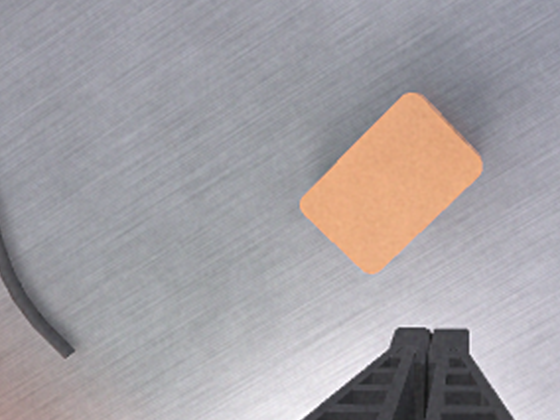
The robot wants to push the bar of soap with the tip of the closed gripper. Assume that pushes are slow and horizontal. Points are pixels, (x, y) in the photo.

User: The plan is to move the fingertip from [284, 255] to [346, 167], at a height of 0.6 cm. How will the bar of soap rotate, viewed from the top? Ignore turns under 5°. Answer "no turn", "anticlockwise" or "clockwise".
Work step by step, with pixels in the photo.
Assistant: In the photo, it goes mostly up.
The center of mass is at [393, 182].
The push's line passes left of the center of mass.
Pushing up, left of the center of mass, turns it clockwise.
Answer: clockwise
